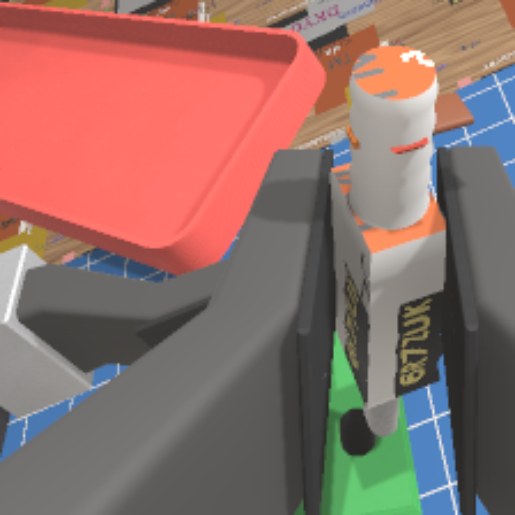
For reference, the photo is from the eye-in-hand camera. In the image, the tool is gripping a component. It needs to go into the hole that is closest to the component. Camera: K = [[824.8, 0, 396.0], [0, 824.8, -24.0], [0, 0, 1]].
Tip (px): (380, 416)
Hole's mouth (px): (357, 431)
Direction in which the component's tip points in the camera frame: [-0.03, 0.83, 0.55]
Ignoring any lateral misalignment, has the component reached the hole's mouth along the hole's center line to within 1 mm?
No
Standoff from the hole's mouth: 2.9 mm
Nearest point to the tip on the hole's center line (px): (356, 419)
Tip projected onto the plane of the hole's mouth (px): (380, 428)
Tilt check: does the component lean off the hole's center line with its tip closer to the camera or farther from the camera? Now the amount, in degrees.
0°
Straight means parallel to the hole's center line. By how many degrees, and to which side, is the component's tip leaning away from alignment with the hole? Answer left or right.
2 degrees, left
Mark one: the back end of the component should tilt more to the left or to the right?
left
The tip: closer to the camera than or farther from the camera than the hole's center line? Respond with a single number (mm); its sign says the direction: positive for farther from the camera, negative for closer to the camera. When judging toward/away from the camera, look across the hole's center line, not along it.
0.2
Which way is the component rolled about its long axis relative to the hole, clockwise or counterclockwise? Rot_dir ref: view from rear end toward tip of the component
Counterclockwise
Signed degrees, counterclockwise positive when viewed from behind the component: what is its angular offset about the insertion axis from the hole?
+14
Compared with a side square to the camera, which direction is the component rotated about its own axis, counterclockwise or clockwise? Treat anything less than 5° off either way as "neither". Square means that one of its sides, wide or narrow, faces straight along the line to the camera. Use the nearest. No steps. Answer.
Counterclockwise
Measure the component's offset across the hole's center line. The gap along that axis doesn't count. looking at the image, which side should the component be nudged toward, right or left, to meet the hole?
left
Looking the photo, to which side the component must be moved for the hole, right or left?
Left
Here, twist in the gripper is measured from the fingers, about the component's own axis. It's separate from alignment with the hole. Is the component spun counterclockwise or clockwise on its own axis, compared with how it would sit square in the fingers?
Counterclockwise
